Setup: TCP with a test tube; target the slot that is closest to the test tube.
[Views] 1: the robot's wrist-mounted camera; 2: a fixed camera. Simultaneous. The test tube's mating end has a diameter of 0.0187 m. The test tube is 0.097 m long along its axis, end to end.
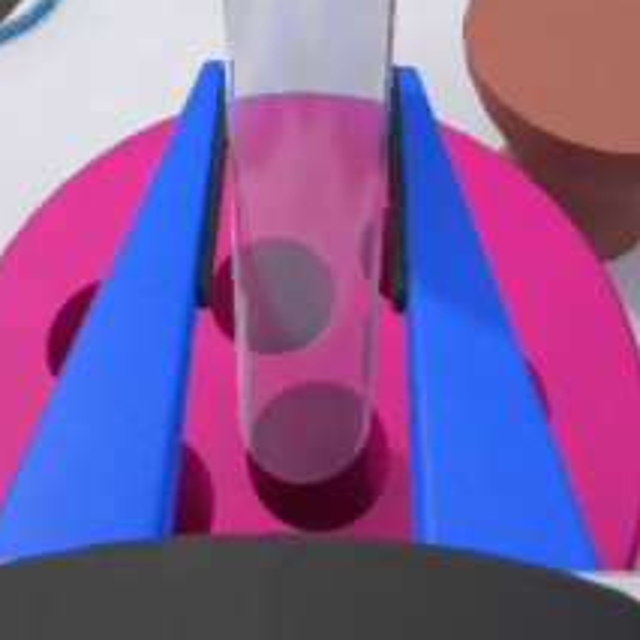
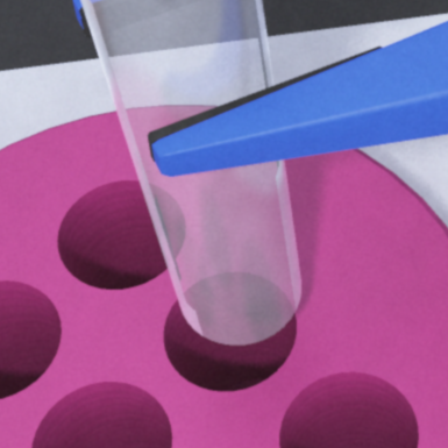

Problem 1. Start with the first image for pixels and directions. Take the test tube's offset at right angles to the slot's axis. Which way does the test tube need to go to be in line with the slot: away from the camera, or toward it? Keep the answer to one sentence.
It needs to go away from the camera.
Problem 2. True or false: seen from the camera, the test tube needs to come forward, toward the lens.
False
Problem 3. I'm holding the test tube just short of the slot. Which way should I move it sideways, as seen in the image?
Right.
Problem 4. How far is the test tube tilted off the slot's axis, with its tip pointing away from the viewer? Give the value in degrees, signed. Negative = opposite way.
1
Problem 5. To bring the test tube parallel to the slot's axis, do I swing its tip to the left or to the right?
Left
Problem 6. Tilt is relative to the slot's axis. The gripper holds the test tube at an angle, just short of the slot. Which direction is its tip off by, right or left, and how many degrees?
Right, 2 degrees
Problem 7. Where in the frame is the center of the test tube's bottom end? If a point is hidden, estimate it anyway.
(305, 415)
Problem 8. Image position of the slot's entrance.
(318, 452)
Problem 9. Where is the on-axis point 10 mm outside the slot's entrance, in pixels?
(321, 414)
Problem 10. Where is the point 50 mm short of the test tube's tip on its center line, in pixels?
(307, 182)
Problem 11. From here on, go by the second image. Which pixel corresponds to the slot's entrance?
(230, 330)
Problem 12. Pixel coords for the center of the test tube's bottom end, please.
(241, 292)
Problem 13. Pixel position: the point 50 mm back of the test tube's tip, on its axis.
(197, 103)
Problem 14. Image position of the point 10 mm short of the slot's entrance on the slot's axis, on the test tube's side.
(222, 301)
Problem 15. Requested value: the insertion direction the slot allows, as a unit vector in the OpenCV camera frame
[0.00, 0.52, 0.85]
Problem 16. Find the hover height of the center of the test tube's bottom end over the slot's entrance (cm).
1.46 cm
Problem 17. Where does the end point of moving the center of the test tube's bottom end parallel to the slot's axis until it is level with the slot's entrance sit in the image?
(252, 334)
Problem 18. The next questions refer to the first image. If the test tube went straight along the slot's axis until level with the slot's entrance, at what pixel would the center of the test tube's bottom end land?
(302, 471)
